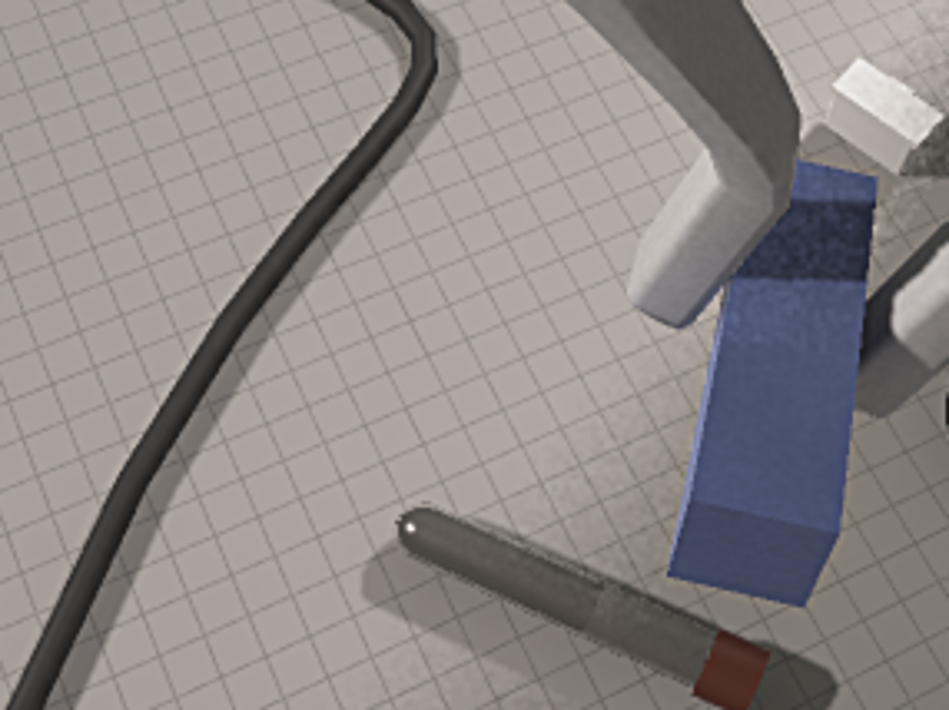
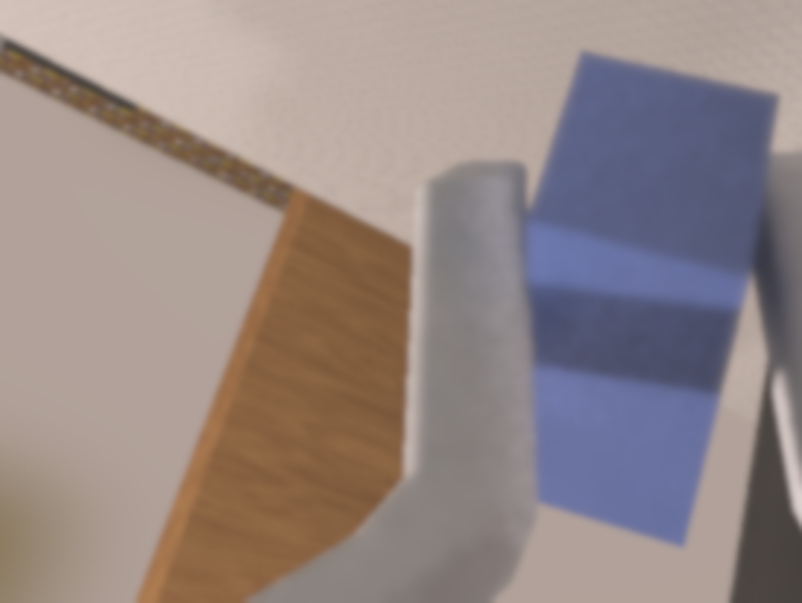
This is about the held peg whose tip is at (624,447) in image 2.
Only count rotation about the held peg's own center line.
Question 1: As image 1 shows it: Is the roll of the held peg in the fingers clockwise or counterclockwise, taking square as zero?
counterclockwise
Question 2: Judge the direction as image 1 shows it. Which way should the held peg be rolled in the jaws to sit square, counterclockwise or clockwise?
clockwise
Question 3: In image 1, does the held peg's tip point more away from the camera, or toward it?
toward
